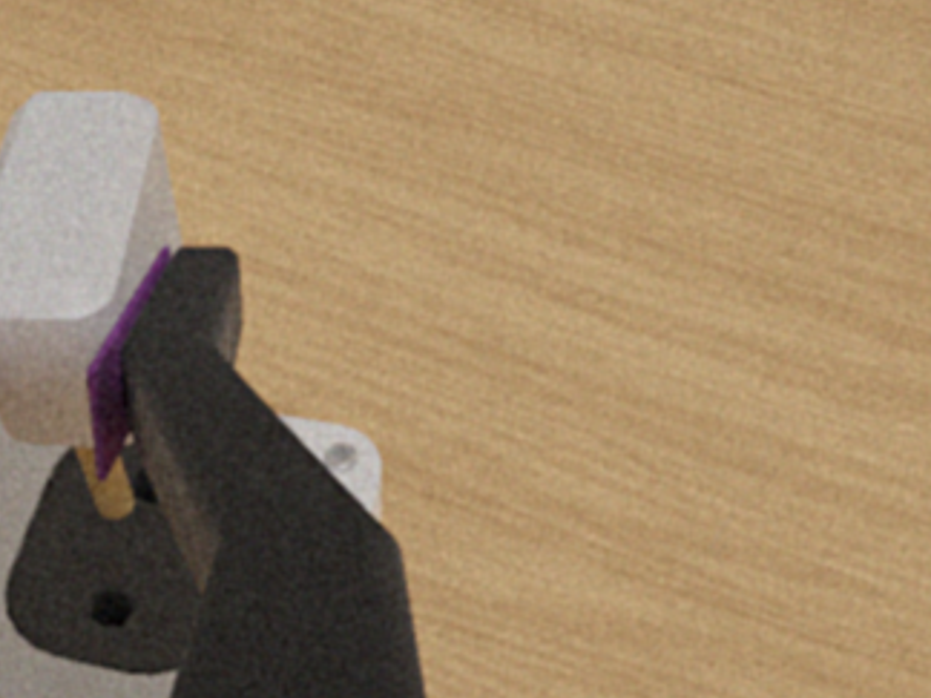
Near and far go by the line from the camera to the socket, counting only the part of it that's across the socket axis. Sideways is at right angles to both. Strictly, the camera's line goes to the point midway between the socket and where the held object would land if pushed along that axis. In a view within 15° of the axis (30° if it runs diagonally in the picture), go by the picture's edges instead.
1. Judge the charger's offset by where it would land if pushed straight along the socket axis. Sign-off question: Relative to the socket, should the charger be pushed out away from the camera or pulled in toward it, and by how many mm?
In toward the camera, 4.9 mm

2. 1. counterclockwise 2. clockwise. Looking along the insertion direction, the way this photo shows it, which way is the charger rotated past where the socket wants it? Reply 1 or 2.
1

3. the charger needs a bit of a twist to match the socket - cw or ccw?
cw

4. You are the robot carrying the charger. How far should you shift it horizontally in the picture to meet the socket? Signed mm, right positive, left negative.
-2.8 mm

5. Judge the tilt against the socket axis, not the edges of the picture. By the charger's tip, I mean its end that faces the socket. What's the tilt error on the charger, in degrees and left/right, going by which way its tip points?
2.1° right
